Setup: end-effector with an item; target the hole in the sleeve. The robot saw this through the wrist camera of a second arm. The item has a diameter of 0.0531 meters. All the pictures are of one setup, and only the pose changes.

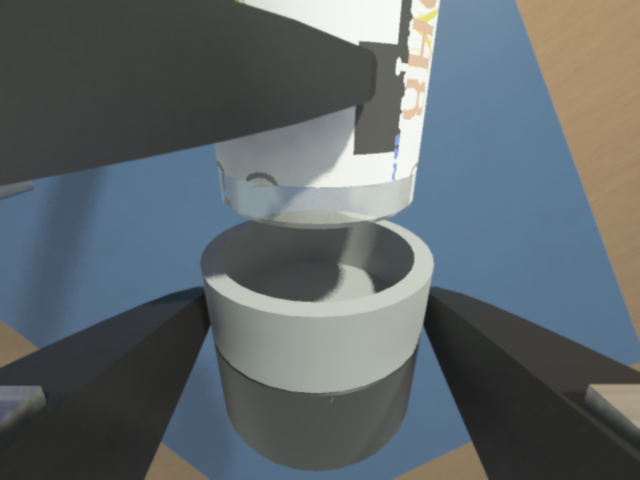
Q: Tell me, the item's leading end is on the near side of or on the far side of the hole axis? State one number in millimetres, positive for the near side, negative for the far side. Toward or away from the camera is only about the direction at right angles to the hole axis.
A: 0

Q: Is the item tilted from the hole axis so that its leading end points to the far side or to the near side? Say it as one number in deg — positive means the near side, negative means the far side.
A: 0

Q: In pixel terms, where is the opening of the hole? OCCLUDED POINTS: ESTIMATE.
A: (317, 246)

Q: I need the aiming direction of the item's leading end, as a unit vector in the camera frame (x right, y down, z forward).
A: [-0.01, 0.91, 0.41]

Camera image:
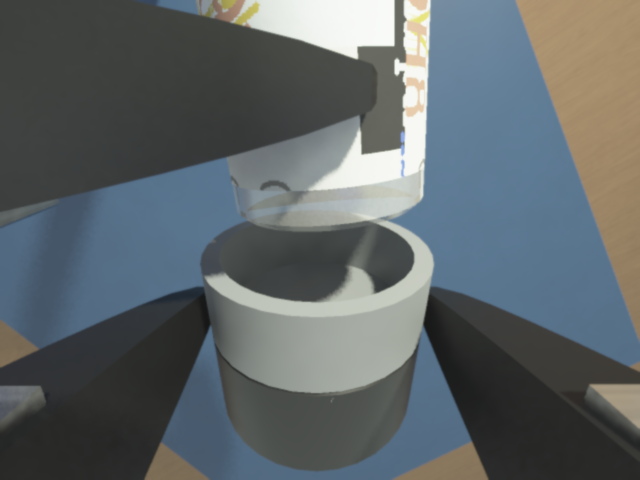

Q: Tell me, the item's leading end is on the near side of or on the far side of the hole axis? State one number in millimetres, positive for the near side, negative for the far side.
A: -1

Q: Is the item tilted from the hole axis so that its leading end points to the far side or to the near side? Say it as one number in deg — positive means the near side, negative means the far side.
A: 3

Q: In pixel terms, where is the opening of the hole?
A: (317, 246)

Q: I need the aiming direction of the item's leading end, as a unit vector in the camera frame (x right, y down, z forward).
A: [0.09, 0.93, 0.37]

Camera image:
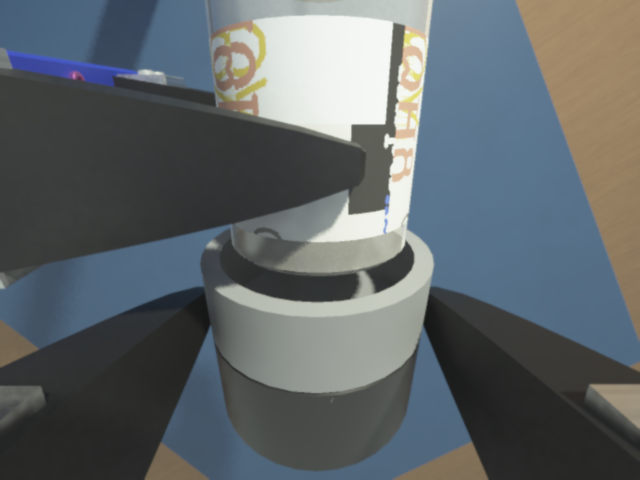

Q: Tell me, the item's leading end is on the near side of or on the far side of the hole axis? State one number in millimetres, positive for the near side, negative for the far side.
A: -2

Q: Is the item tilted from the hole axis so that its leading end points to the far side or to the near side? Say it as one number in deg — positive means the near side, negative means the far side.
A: 3

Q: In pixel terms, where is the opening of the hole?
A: (317, 246)

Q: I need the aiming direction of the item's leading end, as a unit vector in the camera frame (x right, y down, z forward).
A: [0.00, 0.93, 0.37]

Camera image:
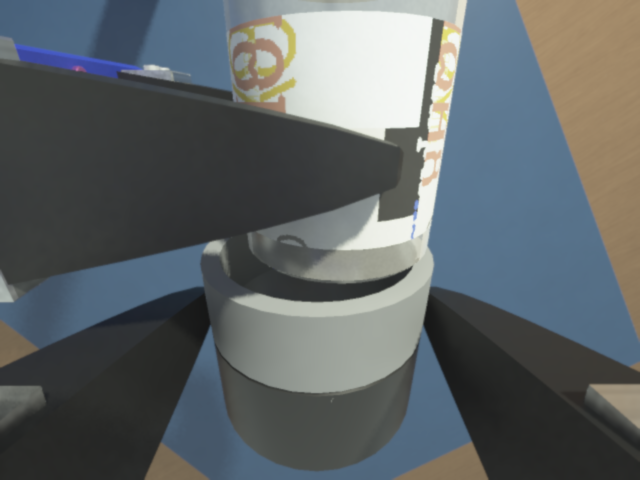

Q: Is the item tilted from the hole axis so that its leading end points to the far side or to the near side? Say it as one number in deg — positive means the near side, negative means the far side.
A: 0

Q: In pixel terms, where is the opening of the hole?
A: (317, 246)

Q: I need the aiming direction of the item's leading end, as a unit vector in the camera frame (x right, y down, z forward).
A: [0.00, 0.91, 0.41]

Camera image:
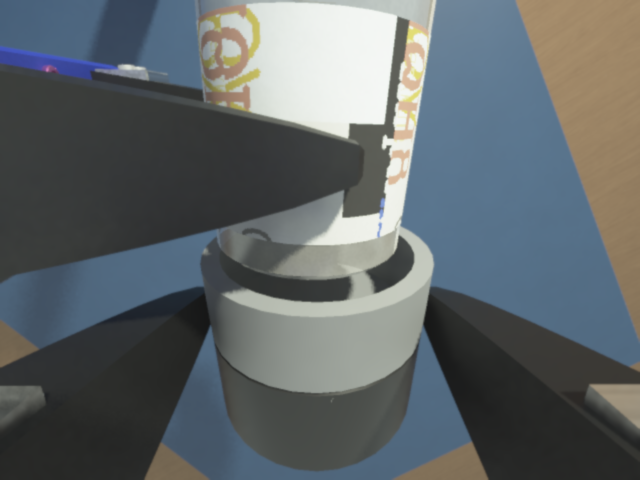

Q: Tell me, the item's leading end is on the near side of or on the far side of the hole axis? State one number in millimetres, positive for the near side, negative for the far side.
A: 0

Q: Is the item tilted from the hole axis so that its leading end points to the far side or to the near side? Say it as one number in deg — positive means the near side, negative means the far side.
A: 1

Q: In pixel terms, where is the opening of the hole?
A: (317, 246)

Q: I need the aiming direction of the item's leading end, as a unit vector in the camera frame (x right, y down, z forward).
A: [-0.05, 0.92, 0.40]

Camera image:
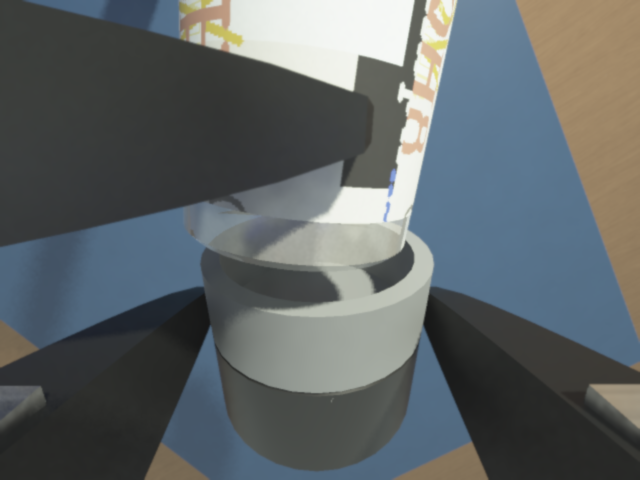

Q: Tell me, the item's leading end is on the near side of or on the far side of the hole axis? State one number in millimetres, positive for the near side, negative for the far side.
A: 14

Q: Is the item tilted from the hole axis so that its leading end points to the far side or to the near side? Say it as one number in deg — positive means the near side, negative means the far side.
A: 6

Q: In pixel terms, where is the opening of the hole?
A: (317, 246)

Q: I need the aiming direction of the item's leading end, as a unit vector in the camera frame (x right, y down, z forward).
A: [-0.12, 0.94, 0.31]

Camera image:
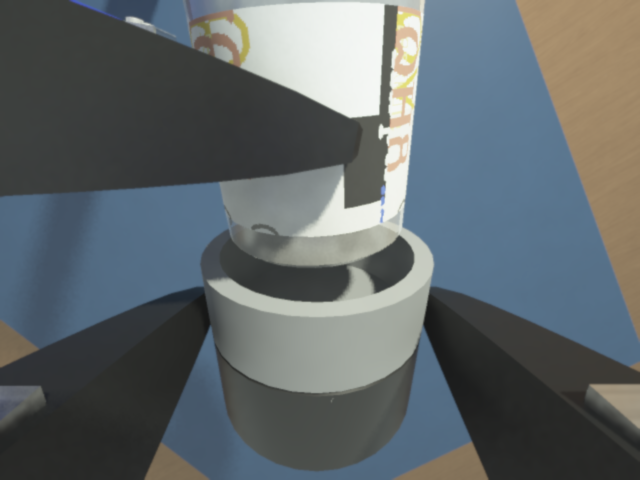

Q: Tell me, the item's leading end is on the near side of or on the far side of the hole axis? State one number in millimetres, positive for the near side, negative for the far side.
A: -5

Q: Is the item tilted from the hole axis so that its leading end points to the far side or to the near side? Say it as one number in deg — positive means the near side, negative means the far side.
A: -4

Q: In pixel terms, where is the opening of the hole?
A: (317, 246)

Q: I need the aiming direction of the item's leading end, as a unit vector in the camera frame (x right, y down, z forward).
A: [0.04, 0.88, 0.48]

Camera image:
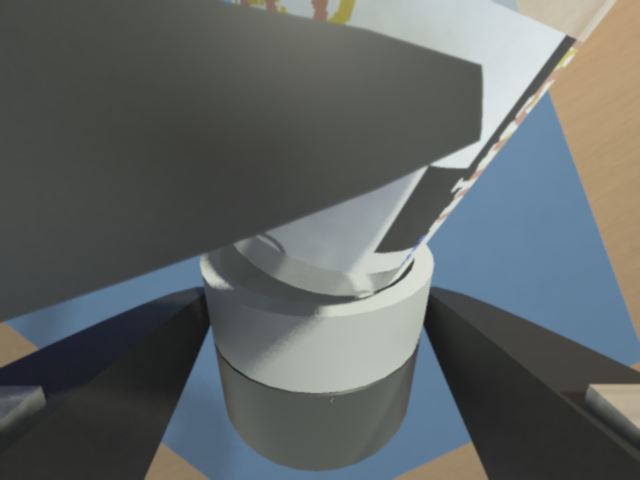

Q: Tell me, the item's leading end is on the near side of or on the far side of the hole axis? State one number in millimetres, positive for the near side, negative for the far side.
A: 8

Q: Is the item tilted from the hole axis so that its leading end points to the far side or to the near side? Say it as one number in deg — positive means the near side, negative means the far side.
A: -21

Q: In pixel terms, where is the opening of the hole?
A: (317, 246)

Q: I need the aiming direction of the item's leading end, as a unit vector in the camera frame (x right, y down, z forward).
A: [-0.29, 0.68, 0.68]
